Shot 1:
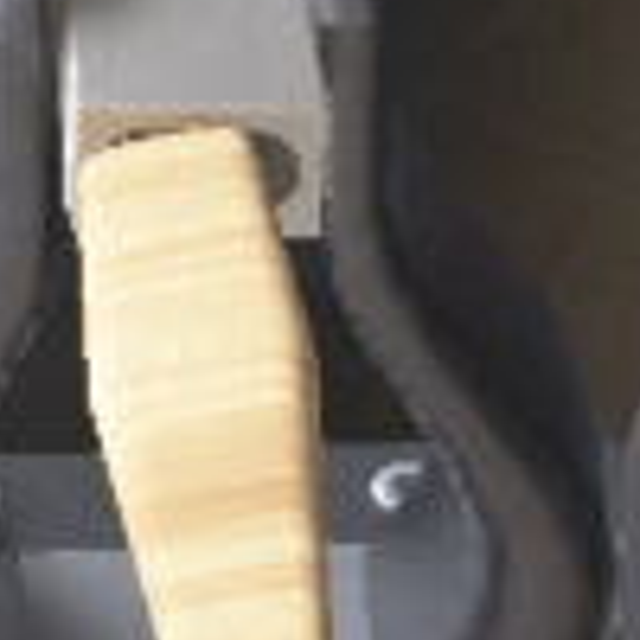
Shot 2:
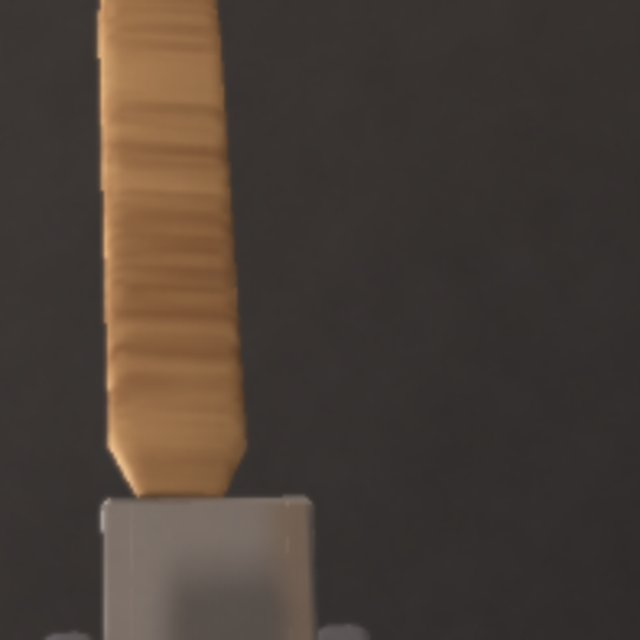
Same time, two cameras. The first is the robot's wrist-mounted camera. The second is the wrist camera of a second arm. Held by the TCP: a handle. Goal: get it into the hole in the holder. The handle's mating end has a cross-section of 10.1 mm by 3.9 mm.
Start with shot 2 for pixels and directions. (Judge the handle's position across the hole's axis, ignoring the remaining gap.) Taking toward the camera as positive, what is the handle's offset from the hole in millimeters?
-1 mm
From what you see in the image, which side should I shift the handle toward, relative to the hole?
The right
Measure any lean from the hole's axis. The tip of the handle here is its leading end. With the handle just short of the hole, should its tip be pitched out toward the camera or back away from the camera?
Back away from the camera
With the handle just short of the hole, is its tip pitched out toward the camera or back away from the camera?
Out toward the camera
